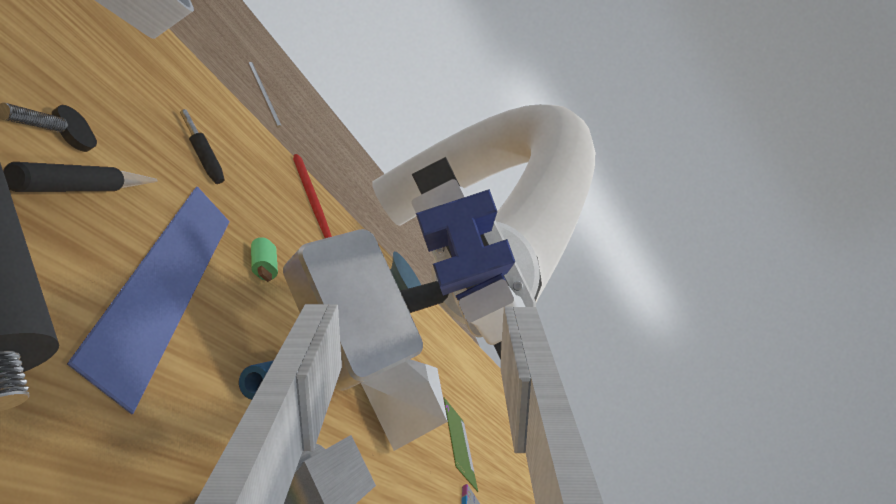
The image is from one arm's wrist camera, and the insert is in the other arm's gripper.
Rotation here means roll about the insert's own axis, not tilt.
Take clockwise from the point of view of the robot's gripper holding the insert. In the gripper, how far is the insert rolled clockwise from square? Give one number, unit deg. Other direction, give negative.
-7

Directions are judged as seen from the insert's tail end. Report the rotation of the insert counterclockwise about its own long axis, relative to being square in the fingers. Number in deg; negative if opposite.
7

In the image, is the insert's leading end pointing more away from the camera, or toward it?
Toward

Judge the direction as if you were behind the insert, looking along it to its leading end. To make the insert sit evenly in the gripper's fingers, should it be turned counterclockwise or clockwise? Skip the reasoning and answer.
Clockwise
